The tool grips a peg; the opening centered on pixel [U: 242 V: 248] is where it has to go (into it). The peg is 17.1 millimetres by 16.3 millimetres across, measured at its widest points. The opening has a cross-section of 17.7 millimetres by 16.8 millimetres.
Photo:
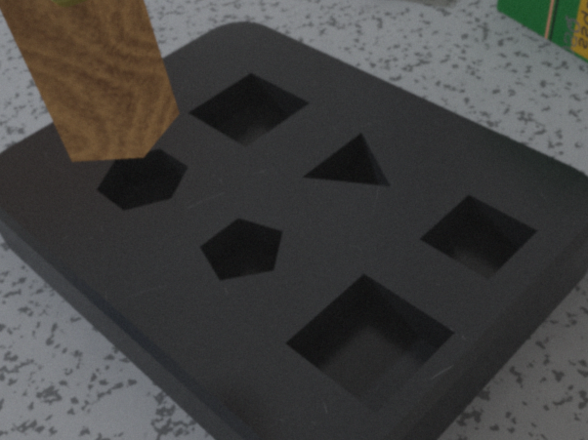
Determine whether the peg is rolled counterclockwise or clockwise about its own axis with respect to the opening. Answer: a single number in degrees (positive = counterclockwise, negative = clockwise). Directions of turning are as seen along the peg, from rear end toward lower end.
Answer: -13
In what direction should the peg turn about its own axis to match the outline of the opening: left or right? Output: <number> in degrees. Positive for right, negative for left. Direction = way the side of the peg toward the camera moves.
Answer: 13
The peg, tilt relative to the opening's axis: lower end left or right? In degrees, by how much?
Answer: 1° right
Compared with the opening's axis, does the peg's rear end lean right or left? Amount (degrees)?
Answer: 1° left
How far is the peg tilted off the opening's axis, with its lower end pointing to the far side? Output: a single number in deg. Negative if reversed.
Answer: -2
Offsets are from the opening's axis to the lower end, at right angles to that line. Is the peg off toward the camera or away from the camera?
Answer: toward the camera
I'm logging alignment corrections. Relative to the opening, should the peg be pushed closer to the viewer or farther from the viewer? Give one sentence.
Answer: It should be pushed farther from the viewer.
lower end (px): (120, 128)
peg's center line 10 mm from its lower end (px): (96, 69)
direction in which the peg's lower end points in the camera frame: [0.12, 0.67, 0.73]
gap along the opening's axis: 43.4 mm
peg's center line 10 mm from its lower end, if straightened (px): (98, 70)
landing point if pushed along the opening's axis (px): (185, 307)
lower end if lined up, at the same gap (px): (199, 66)
